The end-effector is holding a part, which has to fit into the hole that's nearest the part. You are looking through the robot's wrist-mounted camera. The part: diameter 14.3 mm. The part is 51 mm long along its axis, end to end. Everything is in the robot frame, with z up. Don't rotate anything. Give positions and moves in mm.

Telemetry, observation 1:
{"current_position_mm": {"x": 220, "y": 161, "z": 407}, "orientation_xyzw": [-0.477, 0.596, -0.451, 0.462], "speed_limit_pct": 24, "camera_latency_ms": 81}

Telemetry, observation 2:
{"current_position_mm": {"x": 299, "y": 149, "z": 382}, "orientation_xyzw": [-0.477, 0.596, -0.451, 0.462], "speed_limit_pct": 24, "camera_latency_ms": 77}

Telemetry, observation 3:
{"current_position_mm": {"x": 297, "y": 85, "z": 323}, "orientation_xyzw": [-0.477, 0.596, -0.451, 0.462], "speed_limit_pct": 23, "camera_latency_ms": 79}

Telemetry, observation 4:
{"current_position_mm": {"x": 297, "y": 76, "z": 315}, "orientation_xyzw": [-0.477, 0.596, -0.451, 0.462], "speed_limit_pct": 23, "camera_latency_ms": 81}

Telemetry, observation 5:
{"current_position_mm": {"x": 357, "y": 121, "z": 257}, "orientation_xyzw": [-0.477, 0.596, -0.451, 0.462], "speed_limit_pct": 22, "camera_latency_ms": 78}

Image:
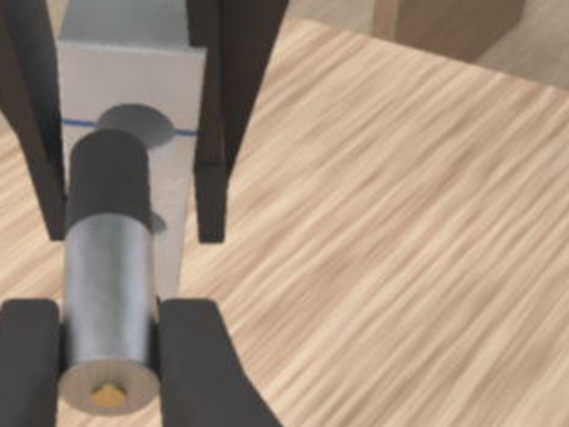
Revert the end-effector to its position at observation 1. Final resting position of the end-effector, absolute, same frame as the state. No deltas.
{"x": 220, "y": 161, "z": 407}

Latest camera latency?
78 ms

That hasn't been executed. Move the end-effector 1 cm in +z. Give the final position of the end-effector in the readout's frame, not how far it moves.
{"x": 357, "y": 121, "z": 267}
